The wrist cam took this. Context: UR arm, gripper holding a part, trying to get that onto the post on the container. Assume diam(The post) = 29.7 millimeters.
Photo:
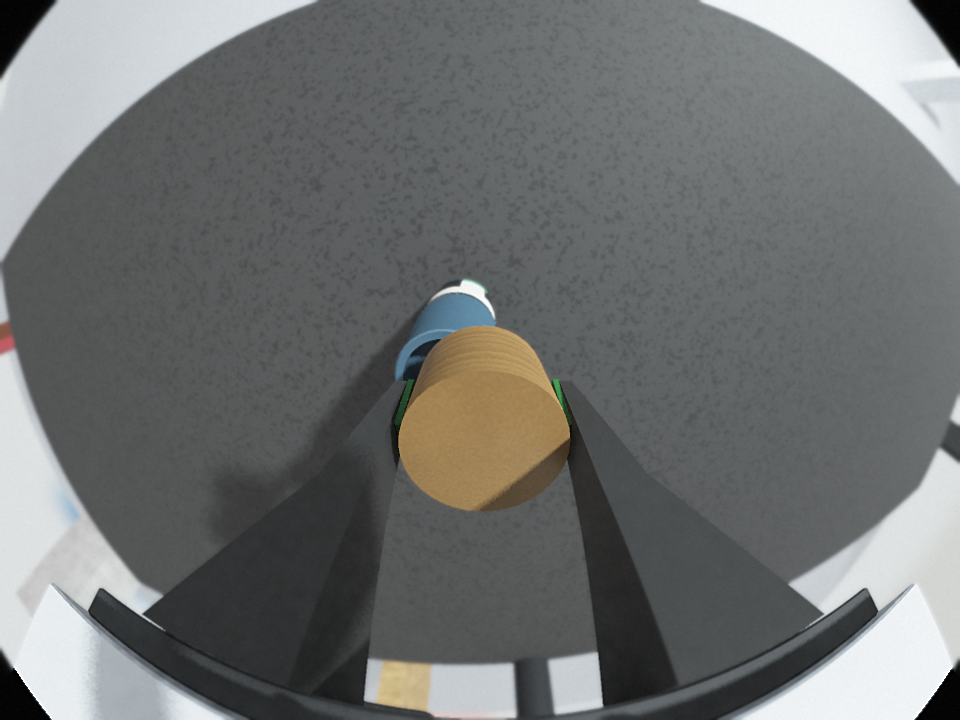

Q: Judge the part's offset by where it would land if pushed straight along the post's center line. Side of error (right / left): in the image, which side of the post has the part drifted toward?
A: Right

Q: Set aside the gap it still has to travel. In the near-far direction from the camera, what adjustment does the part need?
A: Move it farther from the camera.

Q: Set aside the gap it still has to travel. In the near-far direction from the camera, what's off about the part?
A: It's too near the camera.

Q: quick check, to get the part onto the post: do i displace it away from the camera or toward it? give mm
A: away from the camera, 2 mm
